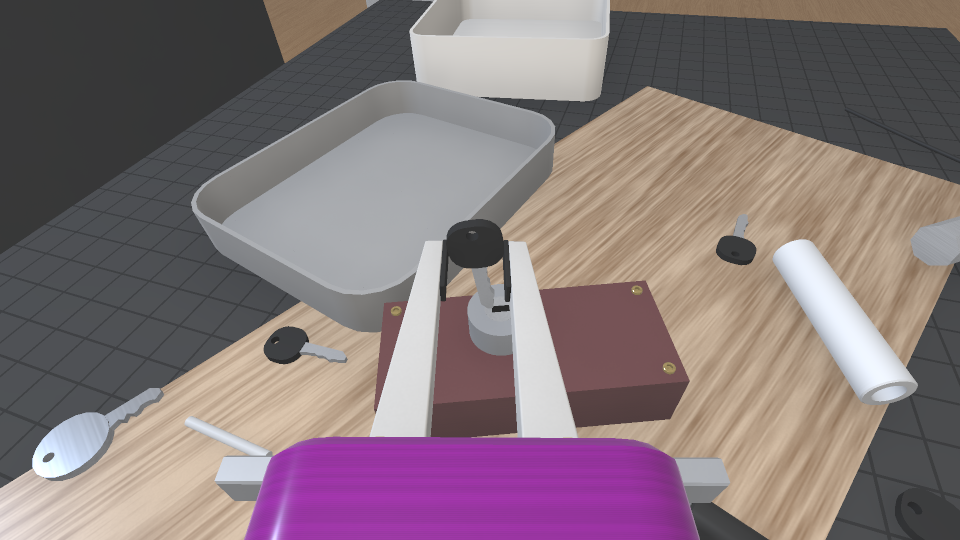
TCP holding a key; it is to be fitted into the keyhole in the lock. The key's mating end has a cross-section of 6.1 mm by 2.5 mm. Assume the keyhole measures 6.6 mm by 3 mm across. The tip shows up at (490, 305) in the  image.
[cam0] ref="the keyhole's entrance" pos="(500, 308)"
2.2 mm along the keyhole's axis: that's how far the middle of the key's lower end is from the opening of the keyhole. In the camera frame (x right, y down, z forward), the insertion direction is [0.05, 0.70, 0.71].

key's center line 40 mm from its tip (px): (470, 224)
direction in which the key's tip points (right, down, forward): [0.17, 0.69, 0.71]
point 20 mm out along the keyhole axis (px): (499, 271)
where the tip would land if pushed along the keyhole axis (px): (490, 309)
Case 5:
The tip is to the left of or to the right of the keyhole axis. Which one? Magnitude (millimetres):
left, 3.7 mm
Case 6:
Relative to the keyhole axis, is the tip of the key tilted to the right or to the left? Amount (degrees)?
right, 7 degrees
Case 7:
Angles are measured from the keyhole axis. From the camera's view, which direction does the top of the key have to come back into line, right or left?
Right
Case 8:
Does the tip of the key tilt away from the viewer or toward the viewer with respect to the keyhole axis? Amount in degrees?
0 degrees
